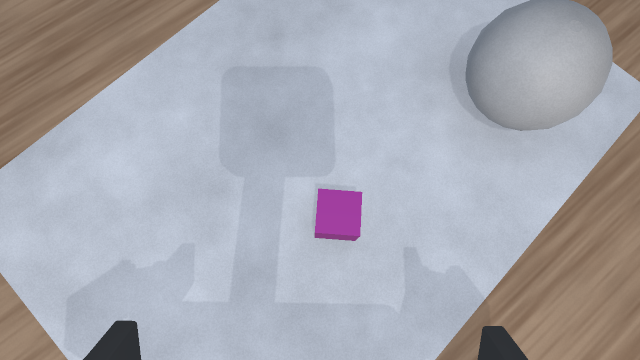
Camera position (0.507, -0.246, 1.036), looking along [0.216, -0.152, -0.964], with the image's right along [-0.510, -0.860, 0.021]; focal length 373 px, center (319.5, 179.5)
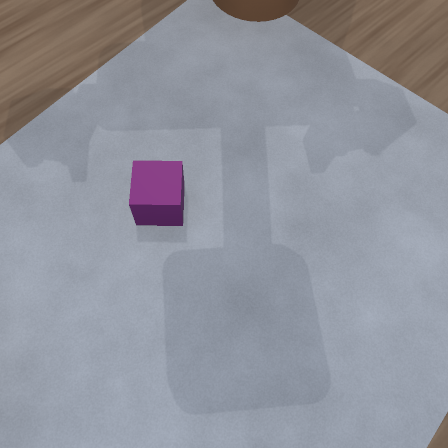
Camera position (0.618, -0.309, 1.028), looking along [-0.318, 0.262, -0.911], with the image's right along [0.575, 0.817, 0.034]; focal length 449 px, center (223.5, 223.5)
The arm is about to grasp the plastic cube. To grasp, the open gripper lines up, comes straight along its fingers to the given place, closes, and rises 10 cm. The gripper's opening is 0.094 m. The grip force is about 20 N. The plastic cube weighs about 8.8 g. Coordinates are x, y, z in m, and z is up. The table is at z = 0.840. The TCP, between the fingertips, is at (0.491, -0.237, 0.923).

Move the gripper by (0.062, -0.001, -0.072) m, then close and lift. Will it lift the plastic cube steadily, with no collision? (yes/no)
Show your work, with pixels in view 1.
Open fingertips: (156, 207) and (344, 210)
Their height above the table: 0.011 m
Way in: a finger hits the plastic cube at (358, 235).
Answer: no

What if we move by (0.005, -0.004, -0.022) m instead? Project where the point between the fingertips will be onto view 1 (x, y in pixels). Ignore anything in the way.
(314, 318)

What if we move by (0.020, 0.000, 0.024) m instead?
(266, 287)
